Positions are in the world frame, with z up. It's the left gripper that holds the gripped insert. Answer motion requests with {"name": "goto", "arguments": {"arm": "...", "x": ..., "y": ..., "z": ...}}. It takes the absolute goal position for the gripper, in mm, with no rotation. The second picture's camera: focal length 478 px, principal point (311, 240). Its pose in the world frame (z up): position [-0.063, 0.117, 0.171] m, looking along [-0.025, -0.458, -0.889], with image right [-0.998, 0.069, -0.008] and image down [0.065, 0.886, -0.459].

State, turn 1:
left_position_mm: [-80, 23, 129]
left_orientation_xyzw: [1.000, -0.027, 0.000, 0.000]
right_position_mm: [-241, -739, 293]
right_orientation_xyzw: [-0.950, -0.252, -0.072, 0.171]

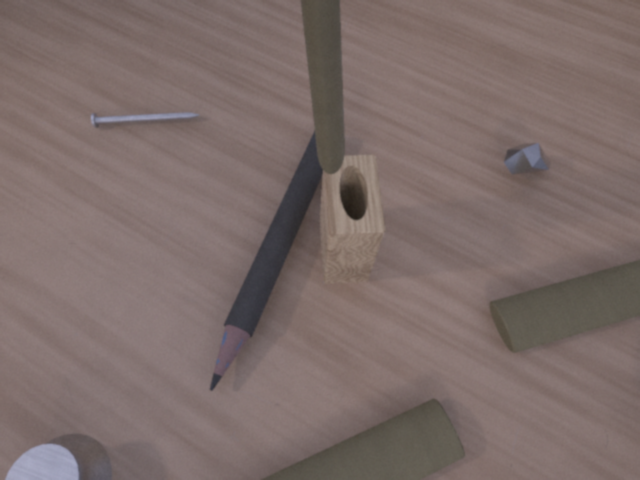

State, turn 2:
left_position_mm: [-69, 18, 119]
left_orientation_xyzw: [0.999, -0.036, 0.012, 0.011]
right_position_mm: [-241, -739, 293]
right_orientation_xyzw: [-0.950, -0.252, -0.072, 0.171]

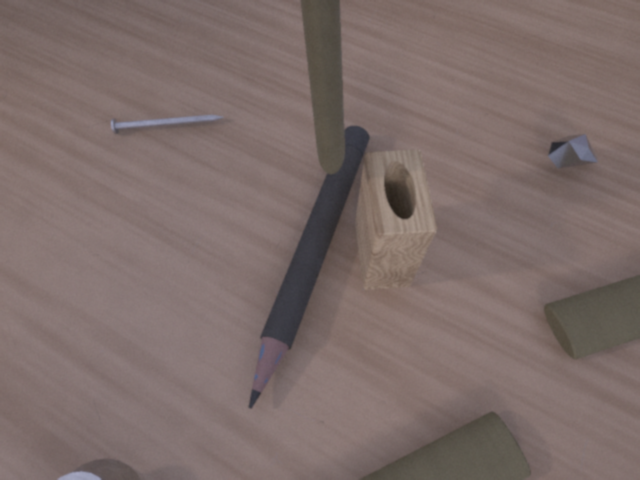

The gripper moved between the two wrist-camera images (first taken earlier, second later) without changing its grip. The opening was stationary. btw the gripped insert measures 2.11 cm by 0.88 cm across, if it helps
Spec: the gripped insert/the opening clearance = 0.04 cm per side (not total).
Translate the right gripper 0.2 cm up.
{"name": "goto", "arguments": {"arm": "right", "x": -241, "y": -739, "z": 295}}
